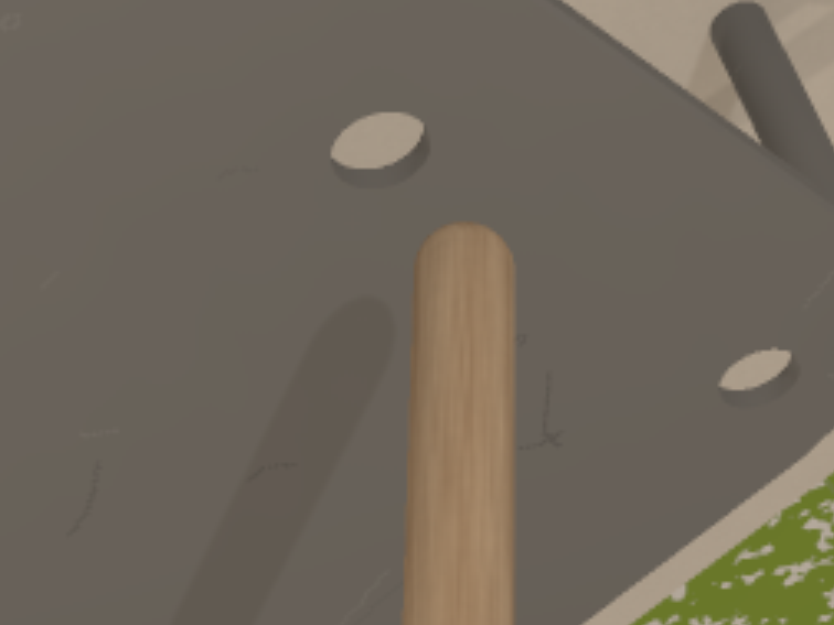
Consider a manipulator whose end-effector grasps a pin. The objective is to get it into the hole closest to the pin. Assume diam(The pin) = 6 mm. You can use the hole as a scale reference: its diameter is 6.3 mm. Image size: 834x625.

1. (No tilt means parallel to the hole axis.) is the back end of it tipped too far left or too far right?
left

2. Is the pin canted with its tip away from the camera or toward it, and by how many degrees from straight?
Tip toward the camera, 3°

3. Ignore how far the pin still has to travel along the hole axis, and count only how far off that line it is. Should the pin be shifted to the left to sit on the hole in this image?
Yes

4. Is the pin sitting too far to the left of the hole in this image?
No
